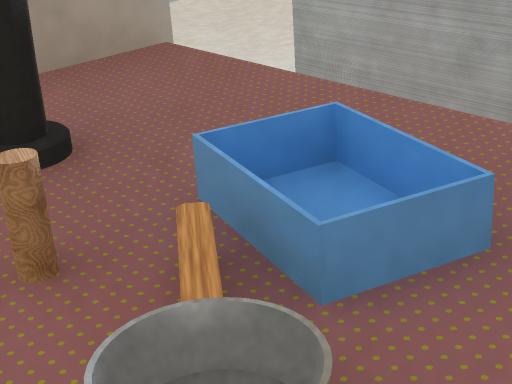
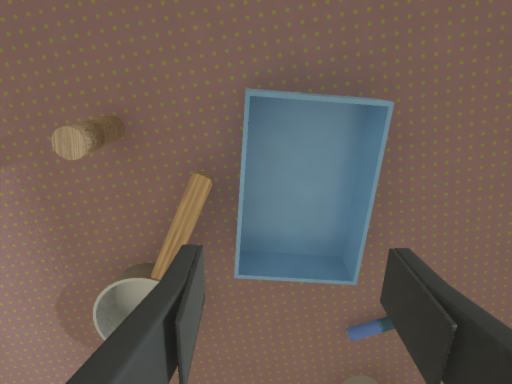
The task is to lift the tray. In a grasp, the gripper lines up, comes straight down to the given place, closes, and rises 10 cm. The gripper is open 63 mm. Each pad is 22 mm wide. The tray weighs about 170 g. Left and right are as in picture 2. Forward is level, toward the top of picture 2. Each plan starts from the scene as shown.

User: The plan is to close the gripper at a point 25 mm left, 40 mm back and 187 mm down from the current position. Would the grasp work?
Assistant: No.

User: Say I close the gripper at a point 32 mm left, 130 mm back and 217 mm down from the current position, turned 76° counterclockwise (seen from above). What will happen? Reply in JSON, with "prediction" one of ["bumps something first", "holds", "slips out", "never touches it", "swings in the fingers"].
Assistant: {"prediction": "bumps something first"}

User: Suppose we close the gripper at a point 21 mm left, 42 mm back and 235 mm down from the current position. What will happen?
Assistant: A finger hits the pan on the way in.
